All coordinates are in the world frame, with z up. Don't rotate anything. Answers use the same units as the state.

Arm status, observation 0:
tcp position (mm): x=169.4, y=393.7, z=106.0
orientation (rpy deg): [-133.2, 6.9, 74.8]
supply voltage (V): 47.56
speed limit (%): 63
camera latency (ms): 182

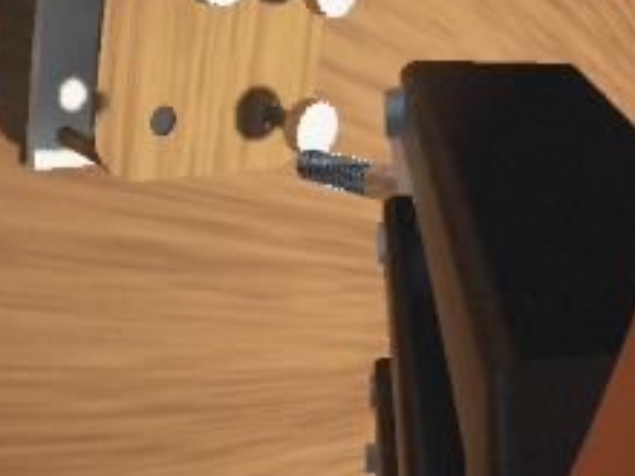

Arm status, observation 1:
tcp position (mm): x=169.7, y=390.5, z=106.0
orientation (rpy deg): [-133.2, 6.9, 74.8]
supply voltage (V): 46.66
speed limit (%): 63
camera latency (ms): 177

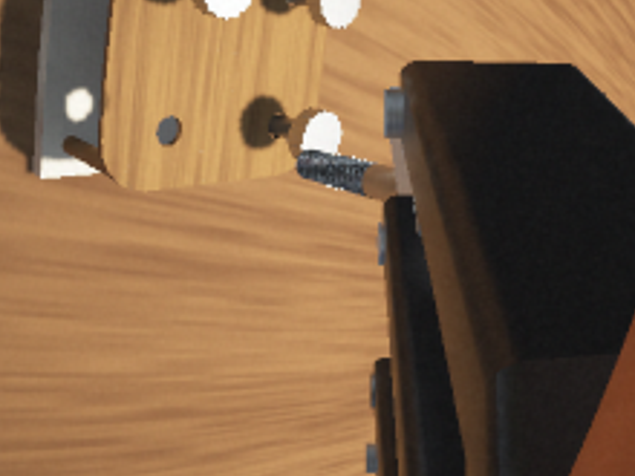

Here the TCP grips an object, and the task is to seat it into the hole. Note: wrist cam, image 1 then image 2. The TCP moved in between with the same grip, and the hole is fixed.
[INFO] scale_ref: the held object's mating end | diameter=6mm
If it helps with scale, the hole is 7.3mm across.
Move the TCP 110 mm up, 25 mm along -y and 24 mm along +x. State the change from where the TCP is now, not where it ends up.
x=24.0, y=-25.0, z=110.0
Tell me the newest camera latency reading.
177 ms
